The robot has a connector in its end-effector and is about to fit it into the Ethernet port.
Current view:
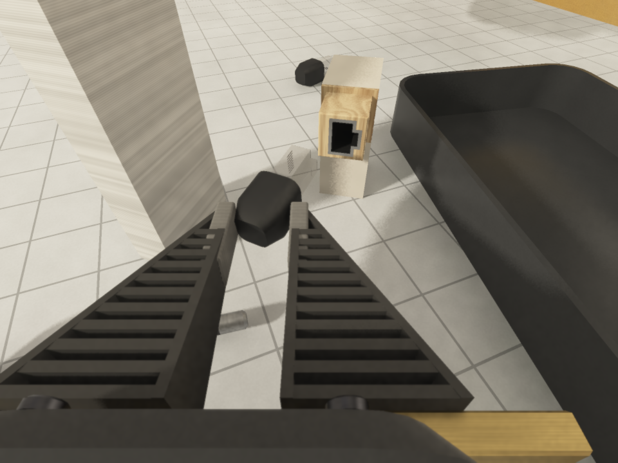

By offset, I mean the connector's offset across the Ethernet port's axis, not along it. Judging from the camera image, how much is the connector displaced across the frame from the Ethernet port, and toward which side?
10.5 mm toward the left
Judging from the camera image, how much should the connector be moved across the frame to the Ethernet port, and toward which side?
10.5 mm toward the right
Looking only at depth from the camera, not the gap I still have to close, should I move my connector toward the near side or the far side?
Toward the near side.
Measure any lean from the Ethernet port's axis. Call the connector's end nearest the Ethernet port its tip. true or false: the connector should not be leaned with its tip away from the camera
false
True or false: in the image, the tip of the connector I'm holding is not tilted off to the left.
True
